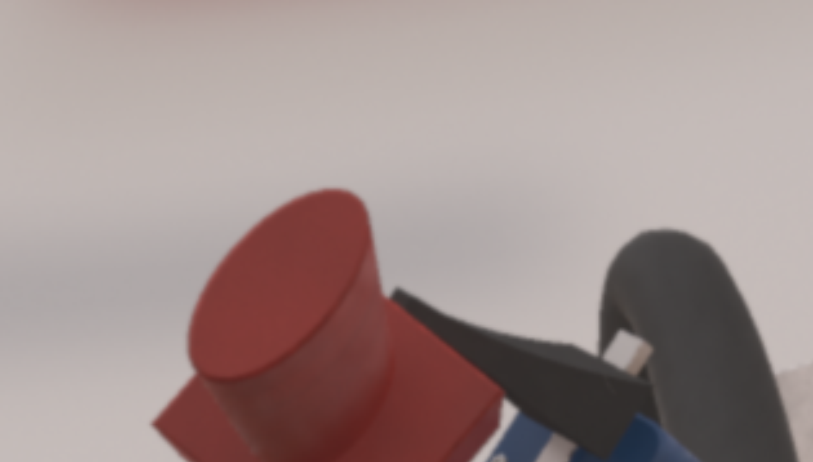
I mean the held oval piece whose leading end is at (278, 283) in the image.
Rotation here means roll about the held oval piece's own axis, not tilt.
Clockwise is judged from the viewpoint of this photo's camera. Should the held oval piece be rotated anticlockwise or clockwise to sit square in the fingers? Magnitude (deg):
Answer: 7 degrees anticlockwise

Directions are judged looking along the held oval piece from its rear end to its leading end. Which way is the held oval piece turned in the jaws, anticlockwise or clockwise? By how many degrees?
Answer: 7 degrees anticlockwise

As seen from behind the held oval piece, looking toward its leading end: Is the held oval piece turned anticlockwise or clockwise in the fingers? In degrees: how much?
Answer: 7 degrees anticlockwise
